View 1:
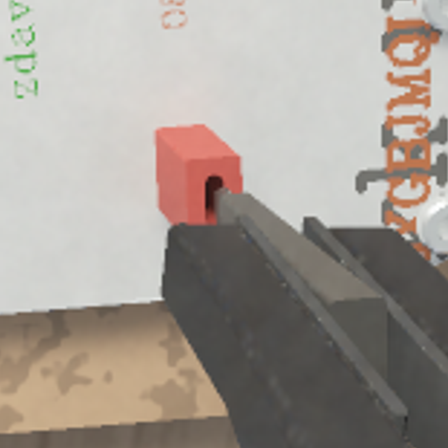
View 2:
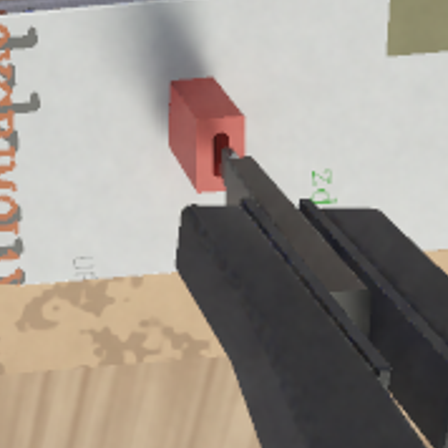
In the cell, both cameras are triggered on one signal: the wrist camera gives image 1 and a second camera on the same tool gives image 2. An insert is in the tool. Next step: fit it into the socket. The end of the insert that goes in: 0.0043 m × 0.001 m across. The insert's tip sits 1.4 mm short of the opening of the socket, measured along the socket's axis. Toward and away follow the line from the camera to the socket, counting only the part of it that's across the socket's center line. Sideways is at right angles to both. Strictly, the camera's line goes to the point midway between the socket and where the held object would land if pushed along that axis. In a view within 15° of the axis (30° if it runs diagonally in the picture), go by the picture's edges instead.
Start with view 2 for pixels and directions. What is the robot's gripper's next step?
It's lined up and straight, so slide it straight in.

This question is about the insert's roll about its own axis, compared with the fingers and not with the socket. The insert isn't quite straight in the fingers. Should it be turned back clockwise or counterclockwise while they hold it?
It should be turned back clockwise, 7 degrees.

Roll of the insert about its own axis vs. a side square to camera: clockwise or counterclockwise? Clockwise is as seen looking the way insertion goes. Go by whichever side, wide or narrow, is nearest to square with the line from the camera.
clockwise
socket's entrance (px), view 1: [214, 202]
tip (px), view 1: [219, 206]
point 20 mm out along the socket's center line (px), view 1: [294, 286]
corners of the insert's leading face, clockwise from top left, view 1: [214, 190], [223, 189], [224, 222], [215, 223]
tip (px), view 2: [224, 161]
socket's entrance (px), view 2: [220, 155]
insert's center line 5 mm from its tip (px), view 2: [240, 184]
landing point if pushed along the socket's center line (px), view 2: [220, 155]
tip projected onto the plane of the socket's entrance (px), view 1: [215, 201]
